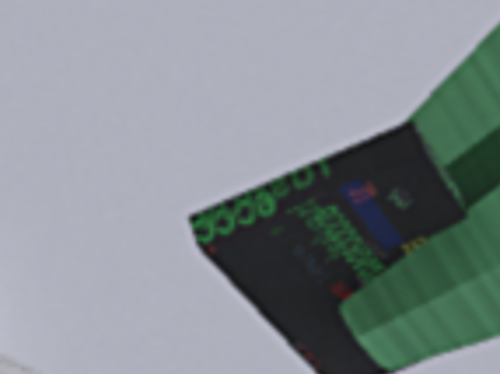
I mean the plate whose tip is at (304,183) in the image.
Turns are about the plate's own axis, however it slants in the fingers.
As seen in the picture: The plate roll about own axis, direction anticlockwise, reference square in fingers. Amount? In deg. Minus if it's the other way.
-9
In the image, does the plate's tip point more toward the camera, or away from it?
toward
